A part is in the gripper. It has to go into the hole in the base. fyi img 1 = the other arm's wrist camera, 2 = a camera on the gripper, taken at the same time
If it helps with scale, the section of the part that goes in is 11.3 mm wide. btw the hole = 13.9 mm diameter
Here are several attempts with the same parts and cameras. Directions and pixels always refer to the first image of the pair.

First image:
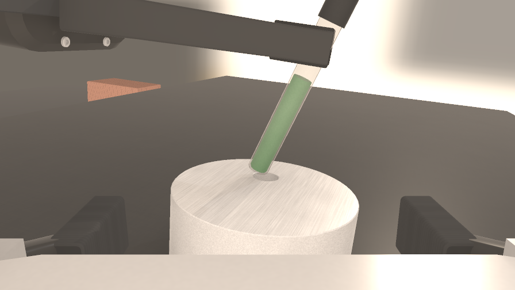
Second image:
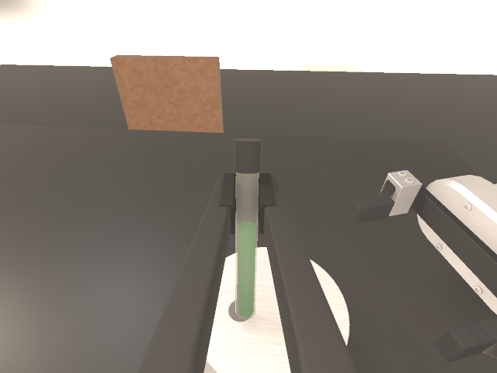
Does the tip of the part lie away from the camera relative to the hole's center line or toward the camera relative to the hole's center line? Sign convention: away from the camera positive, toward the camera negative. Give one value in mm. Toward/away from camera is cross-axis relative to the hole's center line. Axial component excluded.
-2.0
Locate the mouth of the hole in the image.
(265, 176)
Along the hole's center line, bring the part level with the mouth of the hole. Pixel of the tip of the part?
(256, 176)
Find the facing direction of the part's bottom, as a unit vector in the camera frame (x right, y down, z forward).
[-0.41, 0.84, 0.34]
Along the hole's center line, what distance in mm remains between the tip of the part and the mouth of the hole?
4.1 mm

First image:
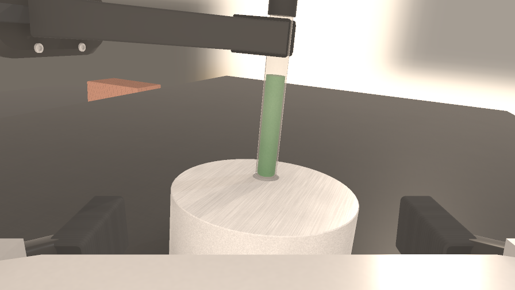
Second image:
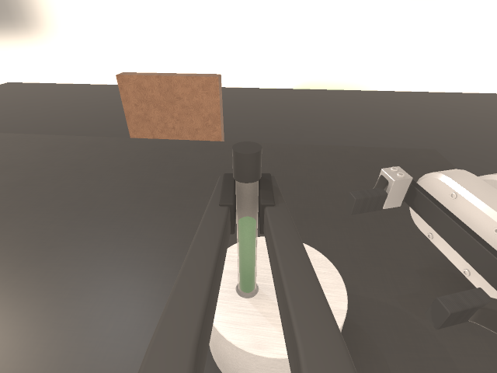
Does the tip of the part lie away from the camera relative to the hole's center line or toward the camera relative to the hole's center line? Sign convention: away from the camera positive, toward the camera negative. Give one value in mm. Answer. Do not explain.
0.0
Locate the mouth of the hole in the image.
(265, 176)
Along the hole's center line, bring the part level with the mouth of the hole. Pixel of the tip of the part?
(265, 176)
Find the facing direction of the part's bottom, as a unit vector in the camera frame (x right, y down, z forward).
[-0.09, 0.96, 0.28]
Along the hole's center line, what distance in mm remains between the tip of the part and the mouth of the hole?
0.4 mm

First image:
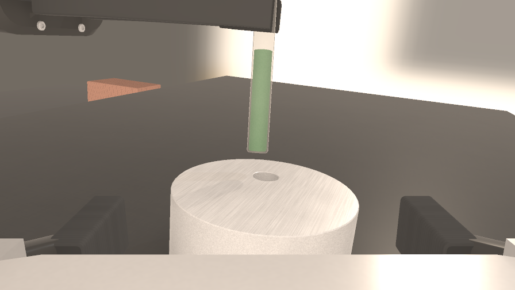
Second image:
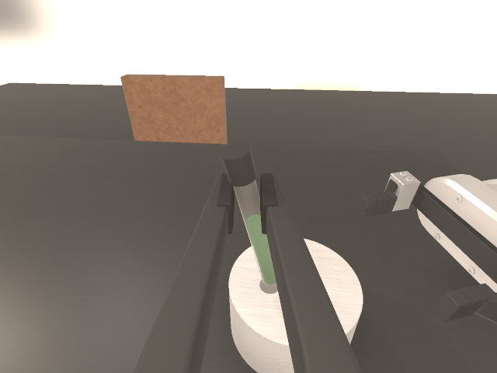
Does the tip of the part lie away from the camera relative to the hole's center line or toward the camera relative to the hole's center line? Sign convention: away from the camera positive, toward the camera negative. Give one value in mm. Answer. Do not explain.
1.1
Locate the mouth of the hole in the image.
(265, 176)
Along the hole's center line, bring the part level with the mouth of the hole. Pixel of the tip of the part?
(255, 174)
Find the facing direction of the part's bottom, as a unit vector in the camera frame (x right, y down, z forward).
[-0.06, 1.00, 0.06]
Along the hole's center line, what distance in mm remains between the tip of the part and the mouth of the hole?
12.6 mm

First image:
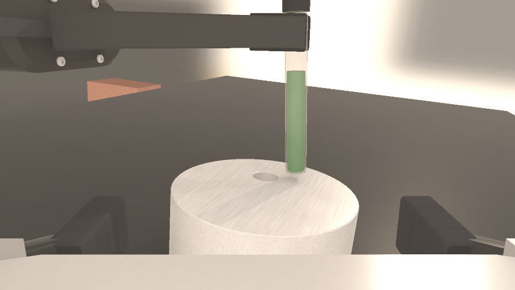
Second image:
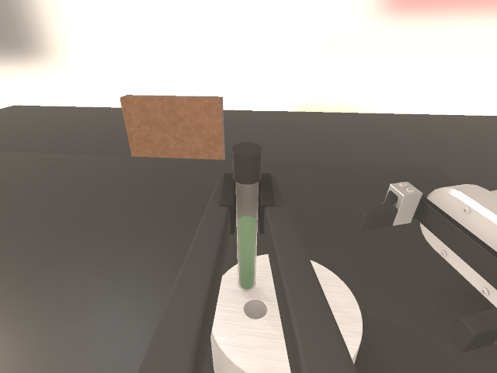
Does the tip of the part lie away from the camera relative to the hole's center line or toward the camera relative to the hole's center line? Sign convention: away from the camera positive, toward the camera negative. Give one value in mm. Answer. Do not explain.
3.2
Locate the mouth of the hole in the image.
(265, 176)
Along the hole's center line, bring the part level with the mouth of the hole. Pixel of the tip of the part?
(295, 177)
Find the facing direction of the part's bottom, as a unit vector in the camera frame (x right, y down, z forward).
[0.02, 0.97, 0.26]
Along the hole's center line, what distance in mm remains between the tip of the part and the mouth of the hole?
3.6 mm

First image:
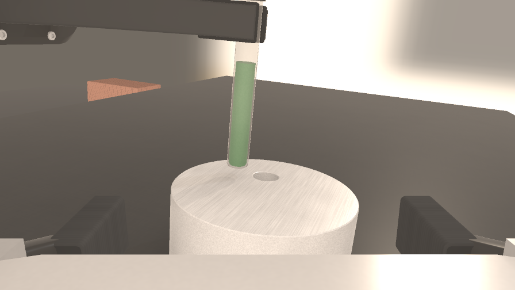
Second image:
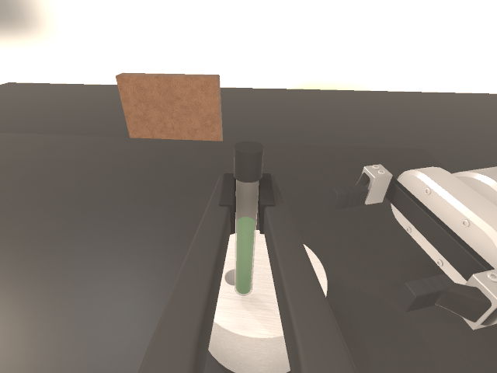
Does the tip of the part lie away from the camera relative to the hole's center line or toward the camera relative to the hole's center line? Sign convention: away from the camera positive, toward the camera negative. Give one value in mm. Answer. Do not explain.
-2.7
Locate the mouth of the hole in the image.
(265, 176)
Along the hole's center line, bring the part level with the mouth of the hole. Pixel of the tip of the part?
(236, 175)
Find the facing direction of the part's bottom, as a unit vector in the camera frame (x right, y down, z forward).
[-0.09, 0.94, 0.31]
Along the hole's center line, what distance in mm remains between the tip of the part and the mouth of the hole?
5.9 mm

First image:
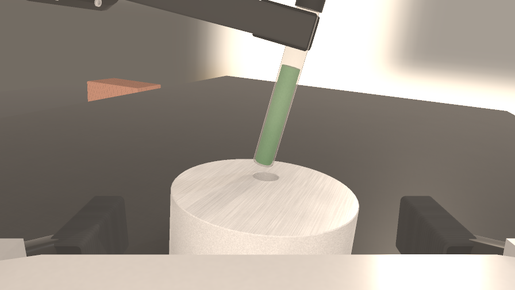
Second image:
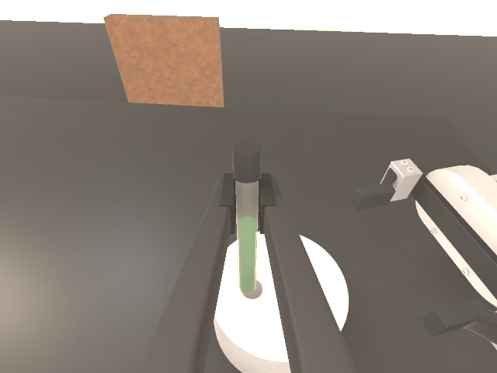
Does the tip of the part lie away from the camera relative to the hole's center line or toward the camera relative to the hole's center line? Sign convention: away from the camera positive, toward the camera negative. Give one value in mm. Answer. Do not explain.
3.6
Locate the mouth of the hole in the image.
(265, 176)
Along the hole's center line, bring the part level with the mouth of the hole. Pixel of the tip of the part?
(261, 173)
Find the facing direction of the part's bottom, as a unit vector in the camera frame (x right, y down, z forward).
[-0.26, 0.92, 0.30]
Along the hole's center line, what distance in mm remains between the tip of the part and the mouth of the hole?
5.9 mm
